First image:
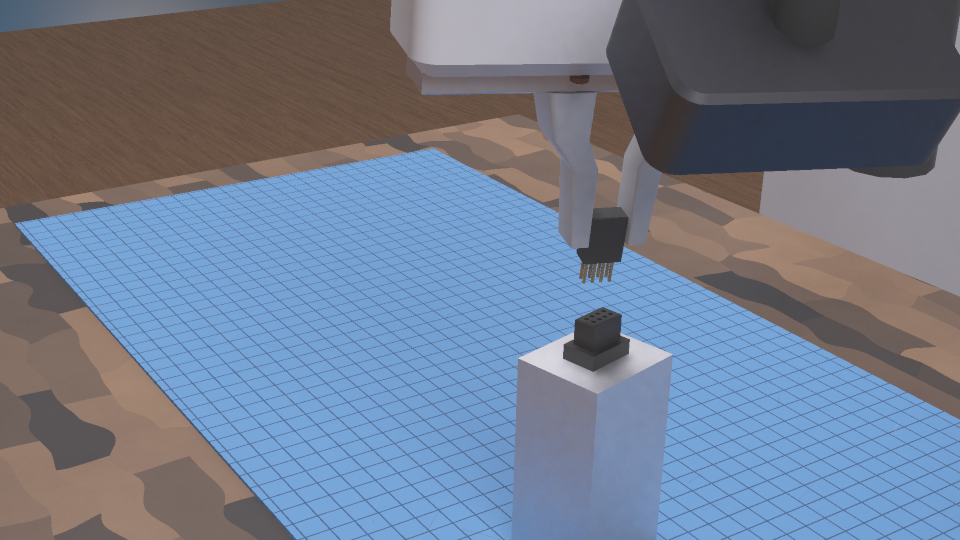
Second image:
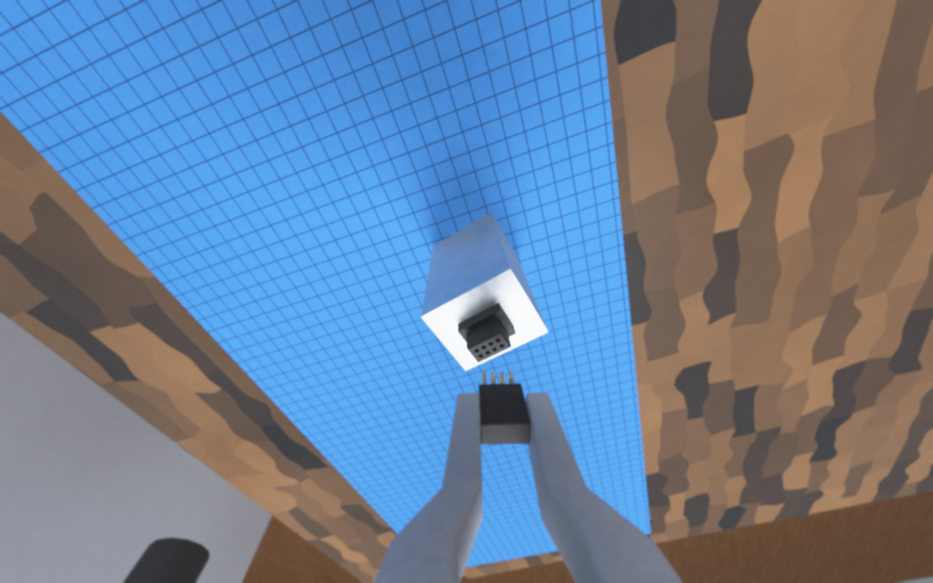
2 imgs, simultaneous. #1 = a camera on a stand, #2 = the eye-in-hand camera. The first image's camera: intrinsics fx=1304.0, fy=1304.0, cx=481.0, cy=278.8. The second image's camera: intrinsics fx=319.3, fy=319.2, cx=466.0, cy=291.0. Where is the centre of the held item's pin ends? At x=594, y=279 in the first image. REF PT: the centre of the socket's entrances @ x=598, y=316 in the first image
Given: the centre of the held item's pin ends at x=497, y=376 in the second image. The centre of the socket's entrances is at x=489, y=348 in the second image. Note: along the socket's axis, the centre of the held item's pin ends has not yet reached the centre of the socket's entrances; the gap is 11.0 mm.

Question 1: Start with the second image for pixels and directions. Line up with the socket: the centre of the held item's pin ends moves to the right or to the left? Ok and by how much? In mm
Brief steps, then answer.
Tip at x=497, y=376, socket at x=489, y=348
Gap along the axis ≈ 11.0 mm
Pushed straight in, it lands at x=493, y=351
Its miss has a component of 3.5 px to the right
Scale that way ≈ 3.16 px/mm
Offset = 3.5 / 3.16 = 1.1 mm
Answer: left, 1.1 mm

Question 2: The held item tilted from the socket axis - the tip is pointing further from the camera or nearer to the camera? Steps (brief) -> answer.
Tip at x=497, y=376
20 mm back along its center line: x=504, y=428
If it were straight, that would be at x=506, y=439
The difference has a component of 9.5 px nearer to the camera
At about 2.76 px/mm, that's 9.5 / 2.76 = 3.4 mm
Its tail end leans asin(3.4 / 20) = 10° that way, so its tip points further from the camera
Answer: further

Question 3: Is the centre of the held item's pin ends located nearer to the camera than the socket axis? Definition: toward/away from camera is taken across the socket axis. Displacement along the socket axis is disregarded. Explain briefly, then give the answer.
The second image: tip at x=497, y=376, socket at x=489, y=348
The first image: tip at x=594, y=279, socket at x=598, y=316
Let g be the gap along the axis, d the offset away from the second image's camera, and s the offset to the right in the second image
s ≈ 1.1 mm
In the second image it looks 8.3 mm out along the axis: 0.65 g + 0.76 d - 0.01 s = 8.3
In the first image it looks 10.3 mm out along the axis: 0.91 g + 0.37 d - 0.21 s = 10.3
Solving: g = 10.9 mm, d = 1.6 mm
Answer: no

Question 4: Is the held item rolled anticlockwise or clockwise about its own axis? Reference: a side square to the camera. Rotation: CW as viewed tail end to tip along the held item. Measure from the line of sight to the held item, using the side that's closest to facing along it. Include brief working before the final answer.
Across its tip, its midline runs from x=482, y=377 to x=511, y=376
Square to the camera, that would run from x=482, y=378 to x=511, y=374
So it's rolled about 8° clockwise
Answer: clockwise

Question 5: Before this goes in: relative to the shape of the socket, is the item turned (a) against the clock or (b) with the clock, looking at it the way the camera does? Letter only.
b
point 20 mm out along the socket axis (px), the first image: x=602, y=251
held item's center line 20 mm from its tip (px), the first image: x=605, y=218
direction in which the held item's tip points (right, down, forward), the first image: [-0.09, 0.84, 0.54]
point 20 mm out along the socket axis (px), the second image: x=496, y=398
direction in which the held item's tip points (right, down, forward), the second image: [0.00, -0.34, 0.94]
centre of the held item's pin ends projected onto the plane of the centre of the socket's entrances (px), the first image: x=592, y=314

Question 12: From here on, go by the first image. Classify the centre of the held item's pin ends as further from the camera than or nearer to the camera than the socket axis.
further
